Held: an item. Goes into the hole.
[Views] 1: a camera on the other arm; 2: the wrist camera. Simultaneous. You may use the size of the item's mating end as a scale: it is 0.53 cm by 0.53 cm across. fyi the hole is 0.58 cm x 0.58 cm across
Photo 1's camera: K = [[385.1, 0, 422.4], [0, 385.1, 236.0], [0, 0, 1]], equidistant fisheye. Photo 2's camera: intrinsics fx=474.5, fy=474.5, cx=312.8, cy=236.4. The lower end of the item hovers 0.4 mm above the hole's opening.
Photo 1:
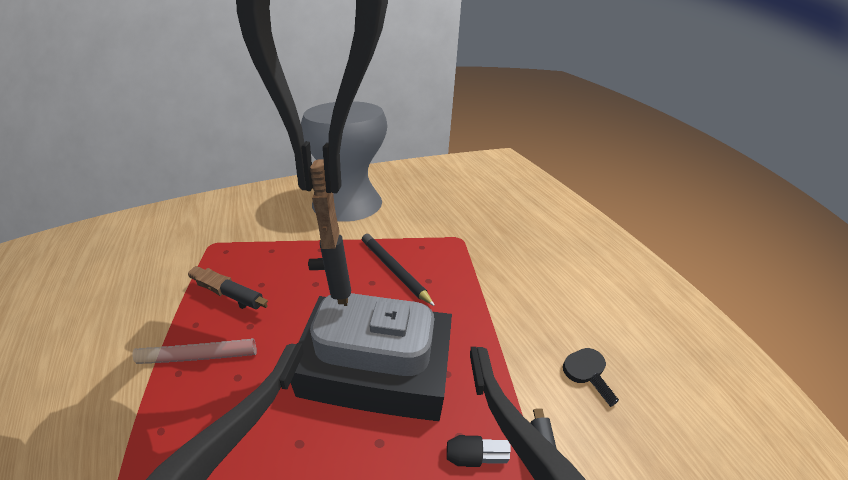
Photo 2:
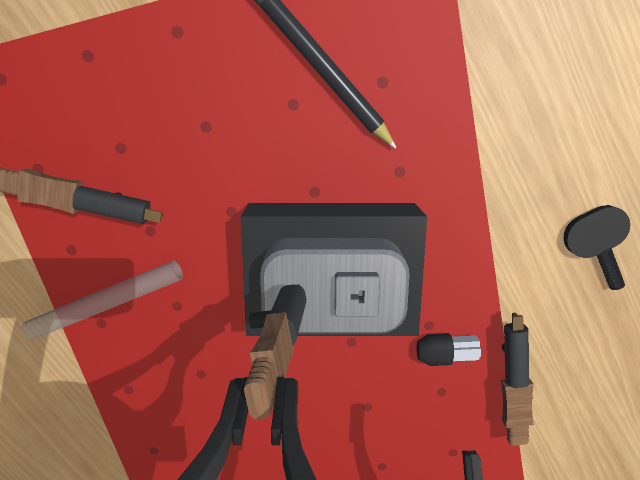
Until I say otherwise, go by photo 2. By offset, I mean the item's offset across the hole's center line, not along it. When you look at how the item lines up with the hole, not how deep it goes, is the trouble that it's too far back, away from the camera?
No
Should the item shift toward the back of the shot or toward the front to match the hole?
Toward the back
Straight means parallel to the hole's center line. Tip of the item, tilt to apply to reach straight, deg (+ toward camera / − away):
2.5°
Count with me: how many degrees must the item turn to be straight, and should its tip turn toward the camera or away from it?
2.5 degrees, toward the camera.
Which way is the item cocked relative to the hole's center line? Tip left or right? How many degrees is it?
Right, 4.8°
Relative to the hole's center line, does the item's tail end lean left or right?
Left
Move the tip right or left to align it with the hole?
Right
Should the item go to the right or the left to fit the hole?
It should go to the right.
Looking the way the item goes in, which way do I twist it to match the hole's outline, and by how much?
Clockwise, 9.4°
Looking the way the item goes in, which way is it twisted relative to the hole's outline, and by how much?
Counterclockwise, 9.4°
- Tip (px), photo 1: (343, 303)
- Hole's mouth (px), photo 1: (390, 314)
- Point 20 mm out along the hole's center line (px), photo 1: (390, 287)
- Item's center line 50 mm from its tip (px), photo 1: (328, 224)
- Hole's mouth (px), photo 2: (357, 297)
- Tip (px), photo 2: (295, 290)
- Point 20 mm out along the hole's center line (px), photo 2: (362, 318)
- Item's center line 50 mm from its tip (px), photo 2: (276, 345)
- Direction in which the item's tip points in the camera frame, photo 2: [0.09, -0.25, 0.96]
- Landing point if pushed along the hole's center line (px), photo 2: (295, 290)
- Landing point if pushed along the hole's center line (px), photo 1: (343, 303)
